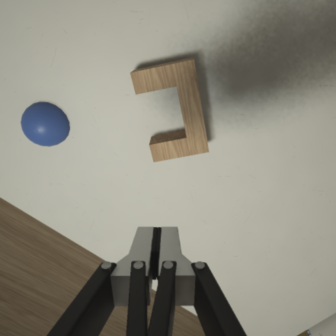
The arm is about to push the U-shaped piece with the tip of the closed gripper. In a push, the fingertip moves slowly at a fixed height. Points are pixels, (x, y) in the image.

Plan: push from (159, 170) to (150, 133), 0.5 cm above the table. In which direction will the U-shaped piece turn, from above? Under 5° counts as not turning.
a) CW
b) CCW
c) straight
a
